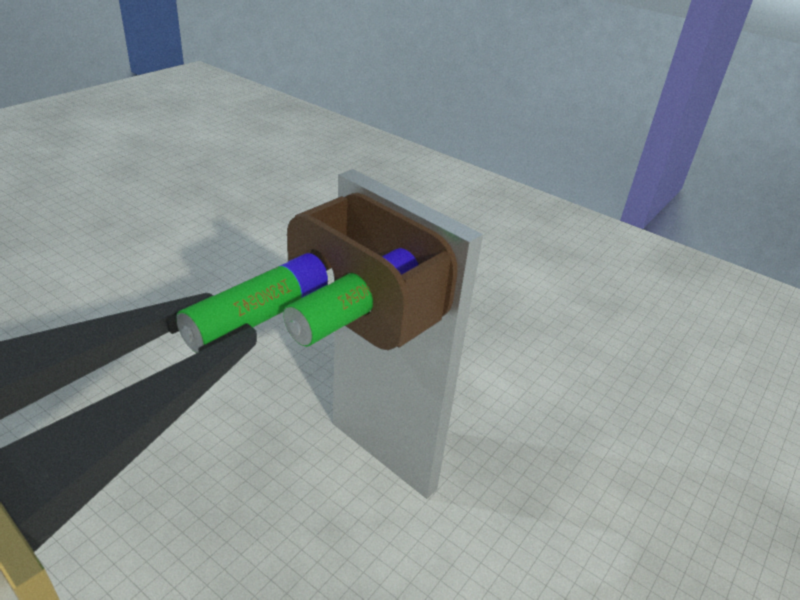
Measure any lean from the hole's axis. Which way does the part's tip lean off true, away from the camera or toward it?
Away

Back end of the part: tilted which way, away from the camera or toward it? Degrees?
Toward the camera, 2°
